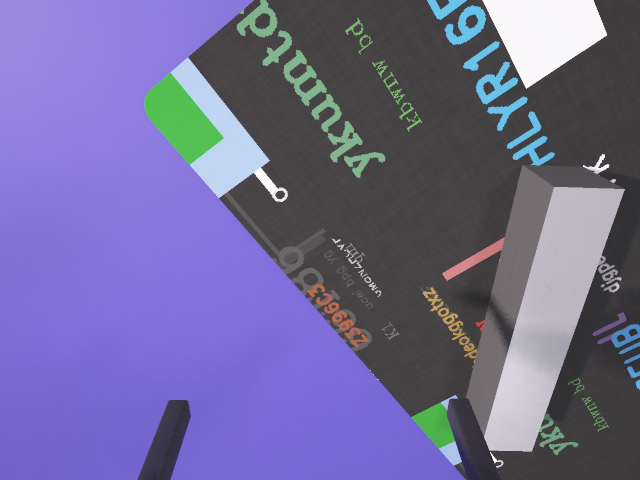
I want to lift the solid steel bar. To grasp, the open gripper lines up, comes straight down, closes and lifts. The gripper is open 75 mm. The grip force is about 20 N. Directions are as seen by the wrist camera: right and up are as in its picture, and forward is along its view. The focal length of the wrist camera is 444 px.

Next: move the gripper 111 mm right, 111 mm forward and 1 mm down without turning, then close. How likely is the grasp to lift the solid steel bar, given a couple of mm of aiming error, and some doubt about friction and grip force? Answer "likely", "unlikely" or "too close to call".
likely
